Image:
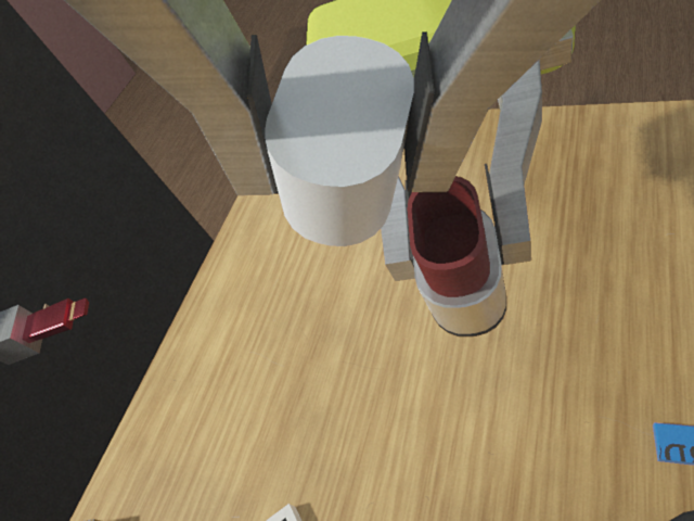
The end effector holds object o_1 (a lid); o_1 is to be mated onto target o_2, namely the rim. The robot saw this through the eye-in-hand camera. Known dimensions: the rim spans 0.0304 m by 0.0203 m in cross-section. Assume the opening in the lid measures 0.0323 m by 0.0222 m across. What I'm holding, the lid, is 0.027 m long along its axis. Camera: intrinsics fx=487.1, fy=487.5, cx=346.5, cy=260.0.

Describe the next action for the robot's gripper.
Swing the lid's tail end 17° left and 10° away from the camera, pivoting on its leading end. Twist it 15° counterclockwise, as seen from its tail end. Shift the lid 19.5 mm right and 6.7 mm towards the camera. Then push it straight on.
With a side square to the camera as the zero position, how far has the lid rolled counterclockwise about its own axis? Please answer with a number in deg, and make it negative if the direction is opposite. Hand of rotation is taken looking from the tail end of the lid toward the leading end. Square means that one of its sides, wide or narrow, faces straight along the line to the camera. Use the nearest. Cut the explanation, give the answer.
-15
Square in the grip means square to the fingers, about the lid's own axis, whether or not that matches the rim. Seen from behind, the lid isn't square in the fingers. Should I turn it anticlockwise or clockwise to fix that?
anticlockwise
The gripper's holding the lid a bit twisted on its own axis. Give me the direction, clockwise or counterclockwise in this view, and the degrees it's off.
Clockwise, 15°
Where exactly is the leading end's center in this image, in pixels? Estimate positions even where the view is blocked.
(342, 179)
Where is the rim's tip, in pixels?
(444, 220)
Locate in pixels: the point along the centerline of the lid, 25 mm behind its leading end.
(341, 112)
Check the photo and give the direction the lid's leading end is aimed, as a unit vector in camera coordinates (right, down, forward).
[0.00, 0.38, 0.92]
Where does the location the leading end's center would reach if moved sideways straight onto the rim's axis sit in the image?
(425, 163)
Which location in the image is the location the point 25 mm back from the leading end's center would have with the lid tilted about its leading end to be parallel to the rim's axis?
(301, 109)
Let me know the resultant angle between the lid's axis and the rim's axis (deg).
20°
